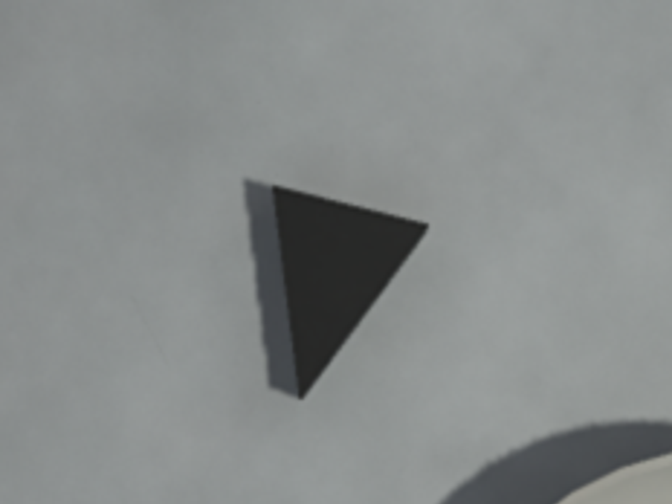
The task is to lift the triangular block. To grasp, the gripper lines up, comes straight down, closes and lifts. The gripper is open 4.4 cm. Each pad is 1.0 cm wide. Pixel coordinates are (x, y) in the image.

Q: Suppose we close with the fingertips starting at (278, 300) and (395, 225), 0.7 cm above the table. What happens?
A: A finger hits the triangular block on the way in.
